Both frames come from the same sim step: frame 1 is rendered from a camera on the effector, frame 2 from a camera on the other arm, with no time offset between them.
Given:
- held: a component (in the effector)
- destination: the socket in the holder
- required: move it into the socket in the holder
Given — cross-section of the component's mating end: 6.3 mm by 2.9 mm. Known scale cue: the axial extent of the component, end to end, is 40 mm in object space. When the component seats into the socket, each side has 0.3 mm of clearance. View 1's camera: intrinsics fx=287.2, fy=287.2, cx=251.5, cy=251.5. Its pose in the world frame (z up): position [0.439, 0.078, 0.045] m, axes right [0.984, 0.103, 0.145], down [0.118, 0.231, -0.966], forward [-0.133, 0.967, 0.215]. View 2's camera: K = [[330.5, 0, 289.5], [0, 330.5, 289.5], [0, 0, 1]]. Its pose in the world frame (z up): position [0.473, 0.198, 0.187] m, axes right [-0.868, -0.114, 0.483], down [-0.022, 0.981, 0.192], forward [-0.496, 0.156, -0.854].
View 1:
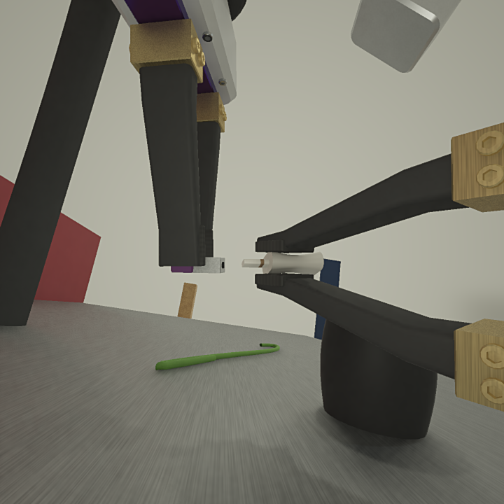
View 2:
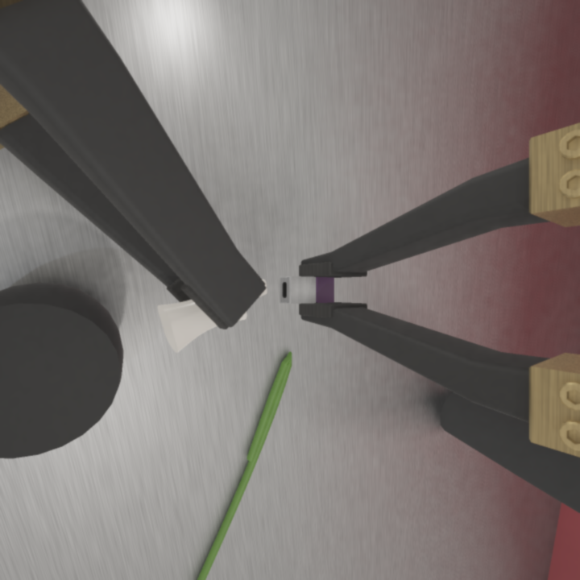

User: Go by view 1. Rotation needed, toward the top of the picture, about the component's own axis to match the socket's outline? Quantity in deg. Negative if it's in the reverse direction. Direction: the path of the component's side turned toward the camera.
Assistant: -22
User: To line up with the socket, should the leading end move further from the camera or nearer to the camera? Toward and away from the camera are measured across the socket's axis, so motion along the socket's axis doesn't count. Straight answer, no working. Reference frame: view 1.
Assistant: further
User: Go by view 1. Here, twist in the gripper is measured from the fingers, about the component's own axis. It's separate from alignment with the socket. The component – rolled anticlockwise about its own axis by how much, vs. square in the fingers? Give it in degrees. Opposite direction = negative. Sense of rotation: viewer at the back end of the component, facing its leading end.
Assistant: -22
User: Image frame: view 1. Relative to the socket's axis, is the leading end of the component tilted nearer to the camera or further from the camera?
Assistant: nearer
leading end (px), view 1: (242, 263)
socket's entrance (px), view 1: (223, 265)
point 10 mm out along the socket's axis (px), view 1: (242, 265)
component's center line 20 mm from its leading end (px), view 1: (280, 263)
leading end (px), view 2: (264, 286)
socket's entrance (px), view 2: (284, 290)
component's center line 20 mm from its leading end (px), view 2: (221, 305)
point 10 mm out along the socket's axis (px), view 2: (264, 290)
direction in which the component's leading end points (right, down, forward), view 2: [0.75, -0.36, 0.55]
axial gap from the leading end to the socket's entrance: 10.5 mm
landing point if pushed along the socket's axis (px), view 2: (286, 286)
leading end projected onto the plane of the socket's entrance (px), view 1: (222, 263)
